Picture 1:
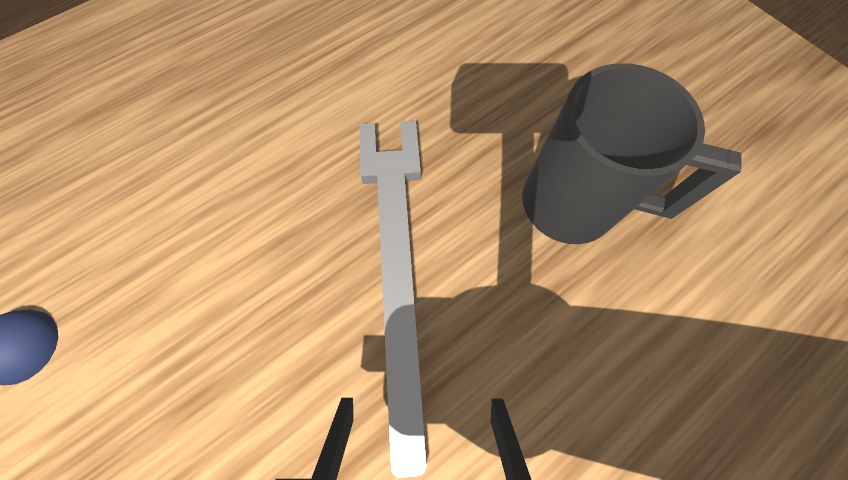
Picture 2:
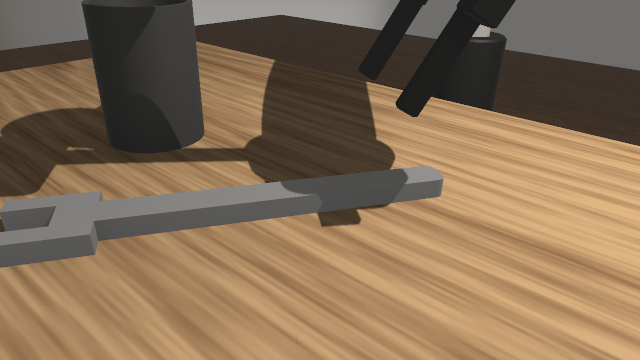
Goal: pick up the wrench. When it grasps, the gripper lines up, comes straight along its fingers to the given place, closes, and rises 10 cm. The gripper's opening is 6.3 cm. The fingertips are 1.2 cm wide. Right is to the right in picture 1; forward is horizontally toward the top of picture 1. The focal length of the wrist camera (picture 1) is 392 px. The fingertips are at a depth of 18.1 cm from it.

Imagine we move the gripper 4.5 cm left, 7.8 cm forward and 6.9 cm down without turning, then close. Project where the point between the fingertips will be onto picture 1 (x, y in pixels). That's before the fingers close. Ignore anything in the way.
(357, 281)

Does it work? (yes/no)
no

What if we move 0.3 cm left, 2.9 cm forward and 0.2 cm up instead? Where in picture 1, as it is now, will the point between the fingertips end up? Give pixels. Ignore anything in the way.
(415, 343)

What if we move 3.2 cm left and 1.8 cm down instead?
(359, 406)

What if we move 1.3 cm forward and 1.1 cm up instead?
(422, 376)

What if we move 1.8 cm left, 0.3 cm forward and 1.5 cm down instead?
(385, 399)

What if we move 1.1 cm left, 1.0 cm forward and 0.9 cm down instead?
(400, 384)

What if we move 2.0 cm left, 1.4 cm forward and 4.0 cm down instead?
(386, 377)

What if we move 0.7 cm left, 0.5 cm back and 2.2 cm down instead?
(409, 416)

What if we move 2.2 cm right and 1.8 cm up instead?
(475, 409)
